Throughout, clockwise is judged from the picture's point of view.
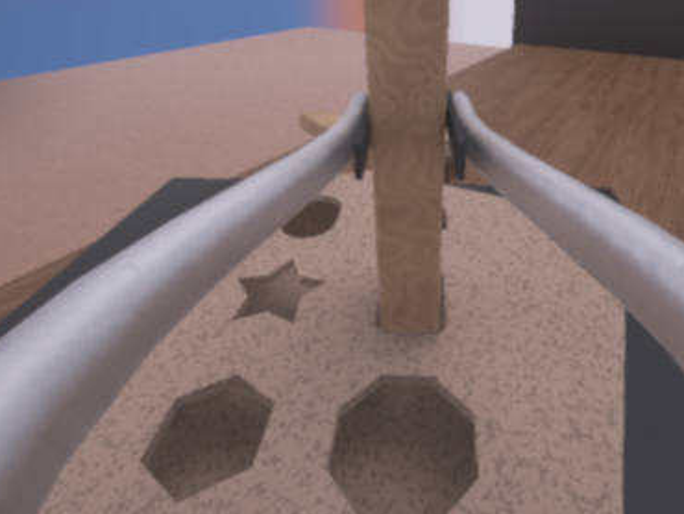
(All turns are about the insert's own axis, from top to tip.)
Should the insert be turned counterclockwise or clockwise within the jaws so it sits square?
Counterclockwise

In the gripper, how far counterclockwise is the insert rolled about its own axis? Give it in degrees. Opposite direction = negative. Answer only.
-3
